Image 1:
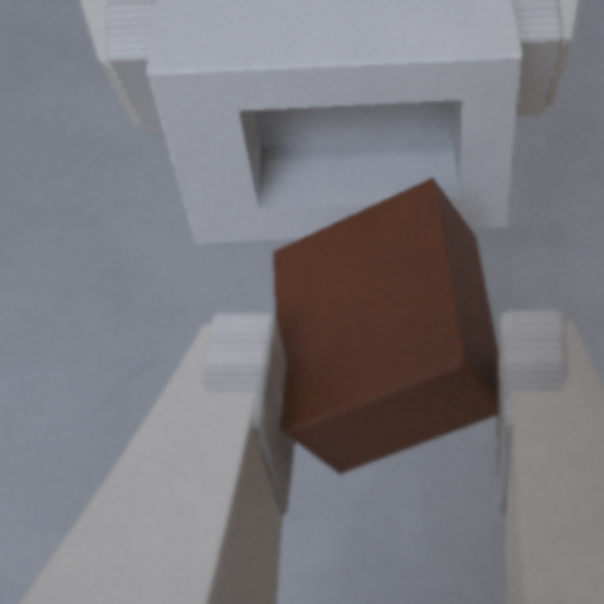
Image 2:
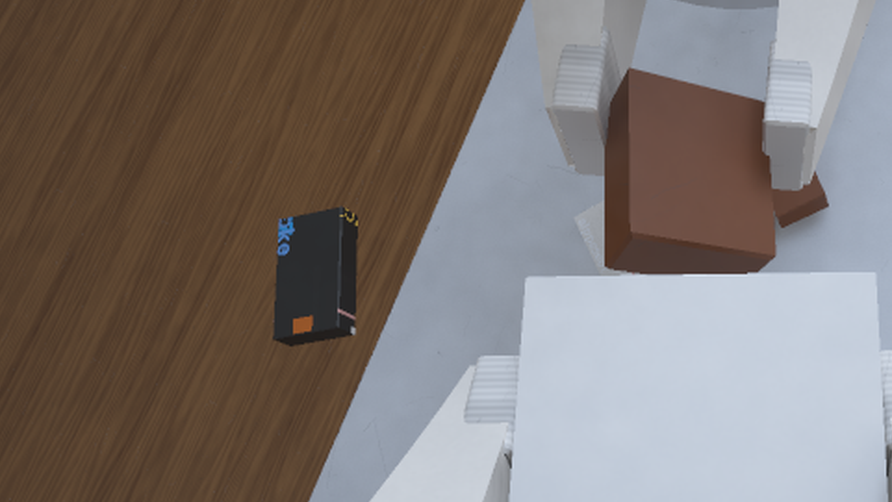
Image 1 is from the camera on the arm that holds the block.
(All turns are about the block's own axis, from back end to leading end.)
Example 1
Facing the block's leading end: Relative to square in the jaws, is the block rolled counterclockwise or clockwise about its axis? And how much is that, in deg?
Clockwise, 26°
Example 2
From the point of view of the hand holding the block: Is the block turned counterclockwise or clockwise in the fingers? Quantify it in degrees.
Counterclockwise, 26°
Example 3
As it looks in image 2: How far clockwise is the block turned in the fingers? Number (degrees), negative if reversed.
26
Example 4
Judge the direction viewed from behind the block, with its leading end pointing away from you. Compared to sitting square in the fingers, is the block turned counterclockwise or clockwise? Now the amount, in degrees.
Counterclockwise, 26°
